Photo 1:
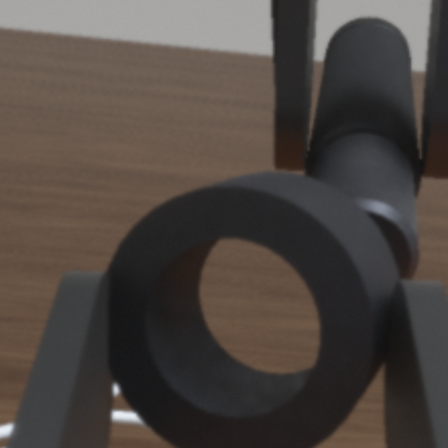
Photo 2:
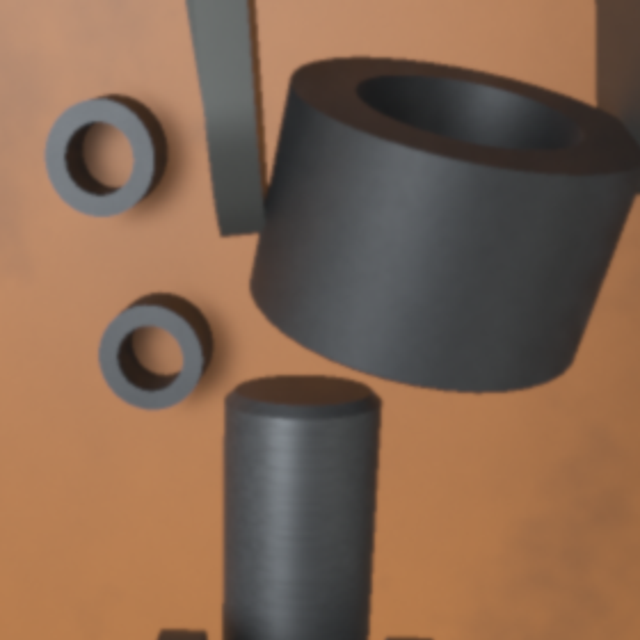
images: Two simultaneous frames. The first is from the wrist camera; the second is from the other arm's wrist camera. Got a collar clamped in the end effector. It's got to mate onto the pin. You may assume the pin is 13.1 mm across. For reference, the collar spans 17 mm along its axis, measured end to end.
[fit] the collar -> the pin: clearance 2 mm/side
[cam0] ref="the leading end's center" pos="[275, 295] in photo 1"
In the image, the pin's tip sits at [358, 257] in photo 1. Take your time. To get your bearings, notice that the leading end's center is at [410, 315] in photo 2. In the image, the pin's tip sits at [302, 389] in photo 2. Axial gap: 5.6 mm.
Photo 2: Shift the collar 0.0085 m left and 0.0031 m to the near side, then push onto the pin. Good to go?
Not yet. Tilt the collar's tail end 11 degrees left and 13 degrees to the far side, pivoting on its leading end. Then make that move, and push it straight on.
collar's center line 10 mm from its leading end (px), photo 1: [249, 314]
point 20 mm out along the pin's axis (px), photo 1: [354, 341]
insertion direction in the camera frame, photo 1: [0.19, -0.38, 0.91]
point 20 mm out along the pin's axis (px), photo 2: [310, 132]
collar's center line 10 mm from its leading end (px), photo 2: [444, 195]
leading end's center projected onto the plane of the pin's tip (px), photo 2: [406, 382]
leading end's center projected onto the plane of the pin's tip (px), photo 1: [279, 274]
